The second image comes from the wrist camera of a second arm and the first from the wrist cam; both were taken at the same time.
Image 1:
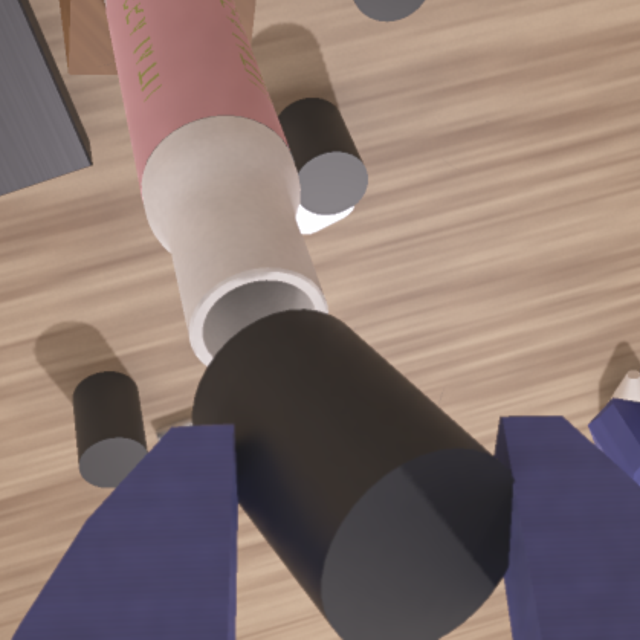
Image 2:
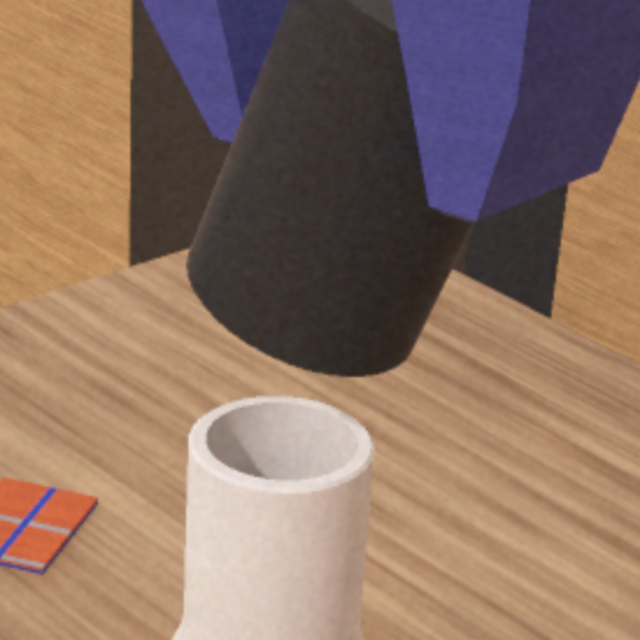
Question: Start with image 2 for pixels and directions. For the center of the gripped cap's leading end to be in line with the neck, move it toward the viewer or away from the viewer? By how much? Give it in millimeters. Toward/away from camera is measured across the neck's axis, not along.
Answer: Toward, 1 mm

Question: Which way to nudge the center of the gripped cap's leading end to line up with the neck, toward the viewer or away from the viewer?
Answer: Toward

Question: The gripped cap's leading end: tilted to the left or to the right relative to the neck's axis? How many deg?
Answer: Left, 17°

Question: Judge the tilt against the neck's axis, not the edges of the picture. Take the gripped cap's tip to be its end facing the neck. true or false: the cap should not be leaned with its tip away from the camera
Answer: true

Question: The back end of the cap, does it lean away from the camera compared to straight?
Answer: No
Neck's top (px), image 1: (260, 326)
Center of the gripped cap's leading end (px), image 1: (281, 396)
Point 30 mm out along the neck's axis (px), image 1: (323, 549)
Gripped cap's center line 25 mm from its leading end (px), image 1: (413, 539)
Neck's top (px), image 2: (282, 440)
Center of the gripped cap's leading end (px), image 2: (301, 301)
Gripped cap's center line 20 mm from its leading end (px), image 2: (399, 78)
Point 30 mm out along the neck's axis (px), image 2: (302, 78)
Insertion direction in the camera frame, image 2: [-0.08, 0.86, 0.50]
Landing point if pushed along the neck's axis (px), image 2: (293, 436)
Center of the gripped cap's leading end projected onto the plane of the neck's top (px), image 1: (258, 318)

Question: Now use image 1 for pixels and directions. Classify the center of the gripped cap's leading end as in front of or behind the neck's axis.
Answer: In front

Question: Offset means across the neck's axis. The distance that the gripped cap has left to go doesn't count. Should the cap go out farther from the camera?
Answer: Yes
